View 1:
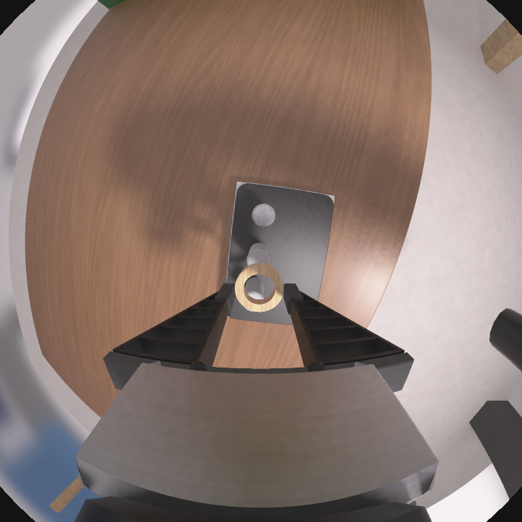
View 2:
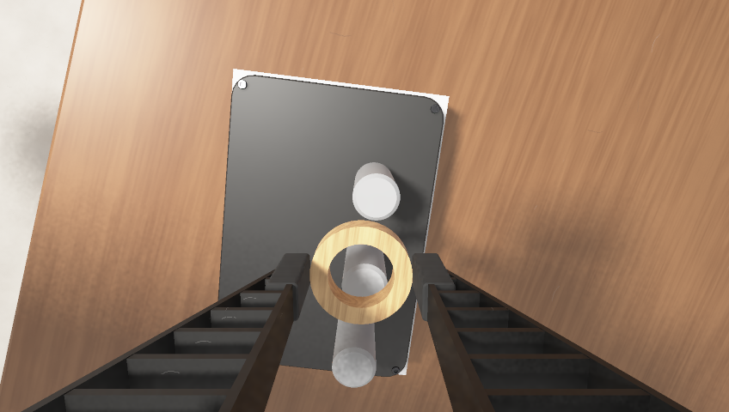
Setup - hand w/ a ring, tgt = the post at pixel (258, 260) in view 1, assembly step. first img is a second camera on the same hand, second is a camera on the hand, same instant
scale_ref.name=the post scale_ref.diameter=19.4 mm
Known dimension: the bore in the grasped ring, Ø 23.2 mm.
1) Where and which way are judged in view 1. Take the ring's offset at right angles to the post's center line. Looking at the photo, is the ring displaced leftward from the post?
No

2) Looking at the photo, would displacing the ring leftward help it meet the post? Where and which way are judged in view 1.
Yes

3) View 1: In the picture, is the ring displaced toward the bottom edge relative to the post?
Yes
